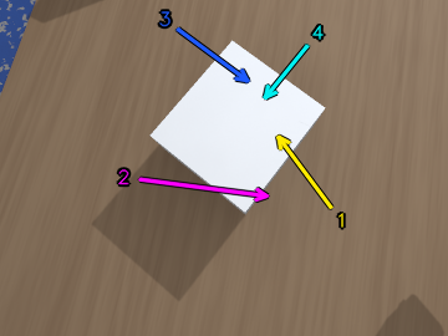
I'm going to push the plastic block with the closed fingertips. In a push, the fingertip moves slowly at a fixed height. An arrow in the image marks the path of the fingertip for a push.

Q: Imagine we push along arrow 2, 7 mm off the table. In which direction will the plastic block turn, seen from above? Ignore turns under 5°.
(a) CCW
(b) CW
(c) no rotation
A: a

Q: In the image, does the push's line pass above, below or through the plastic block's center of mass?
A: Below it

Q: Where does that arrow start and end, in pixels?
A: From (140, 179) to (266, 196)
